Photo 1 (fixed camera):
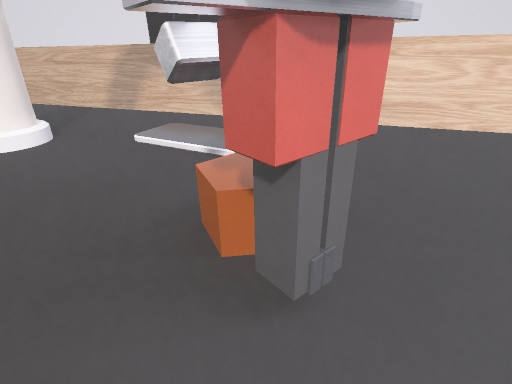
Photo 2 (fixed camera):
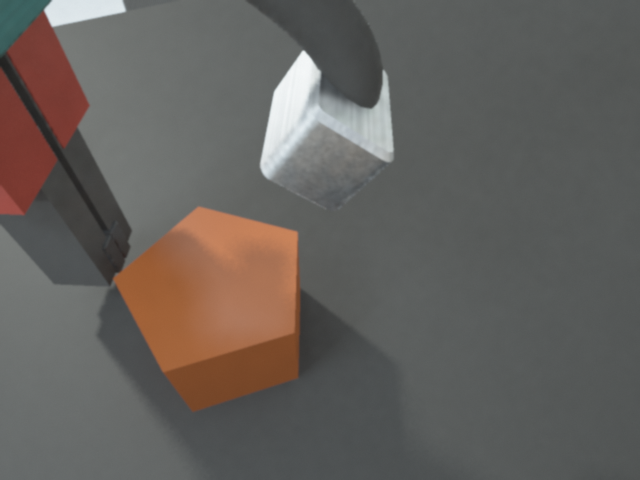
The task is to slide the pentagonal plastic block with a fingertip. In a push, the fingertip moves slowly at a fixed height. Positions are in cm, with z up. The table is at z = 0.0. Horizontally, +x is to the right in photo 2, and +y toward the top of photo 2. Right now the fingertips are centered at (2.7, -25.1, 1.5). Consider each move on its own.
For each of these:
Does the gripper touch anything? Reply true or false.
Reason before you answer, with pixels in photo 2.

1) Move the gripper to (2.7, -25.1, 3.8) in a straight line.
Path of the gripper's tip: (96, 258) to (72, 224)
Height above the table: 1.5 cm to 3.8 cm
Nothing is in the way.
Answer: false

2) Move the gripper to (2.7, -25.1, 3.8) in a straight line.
Path of the gripper's tip: (96, 258) to (72, 223)
Height above the table: 1.5 cm to 3.8 cm
Nothing is in the way.
Answer: false
